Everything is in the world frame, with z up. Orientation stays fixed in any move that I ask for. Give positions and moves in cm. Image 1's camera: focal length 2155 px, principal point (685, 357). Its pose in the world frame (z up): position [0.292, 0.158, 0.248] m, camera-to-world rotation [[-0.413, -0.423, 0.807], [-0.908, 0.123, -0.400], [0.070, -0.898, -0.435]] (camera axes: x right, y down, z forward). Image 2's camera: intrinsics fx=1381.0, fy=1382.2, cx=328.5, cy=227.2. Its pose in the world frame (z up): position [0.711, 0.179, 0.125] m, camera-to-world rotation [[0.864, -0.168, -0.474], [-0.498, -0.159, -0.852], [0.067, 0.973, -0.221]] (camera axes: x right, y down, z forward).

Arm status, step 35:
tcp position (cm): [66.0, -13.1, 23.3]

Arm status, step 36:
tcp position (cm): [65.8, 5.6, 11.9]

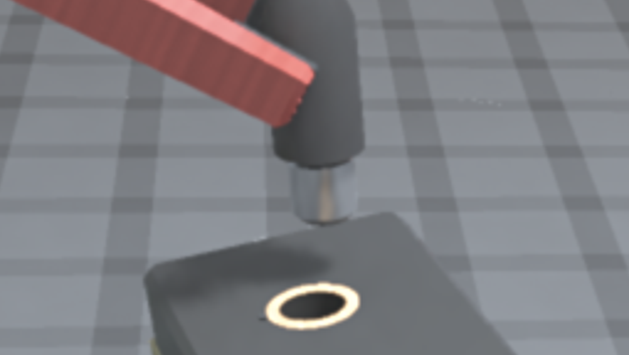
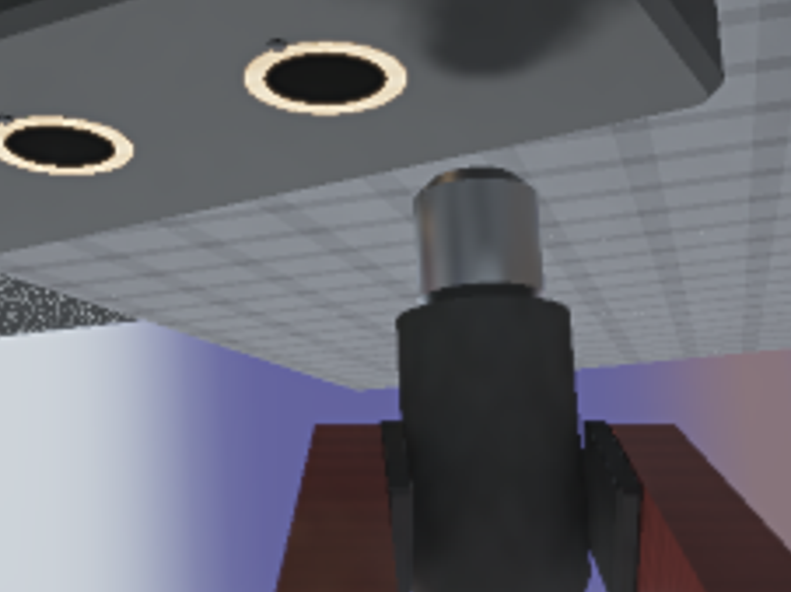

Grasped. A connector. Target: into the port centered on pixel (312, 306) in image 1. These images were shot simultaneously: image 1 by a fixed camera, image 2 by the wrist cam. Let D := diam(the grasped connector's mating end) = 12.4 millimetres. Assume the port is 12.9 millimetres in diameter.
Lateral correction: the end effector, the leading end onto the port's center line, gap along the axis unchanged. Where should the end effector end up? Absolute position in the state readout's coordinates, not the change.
[64.5, 6.4, 11.8]
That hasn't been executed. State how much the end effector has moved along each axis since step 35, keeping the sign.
[-0.2, 18.7, -11.4]
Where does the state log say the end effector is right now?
[65.8, 5.6, 11.9]
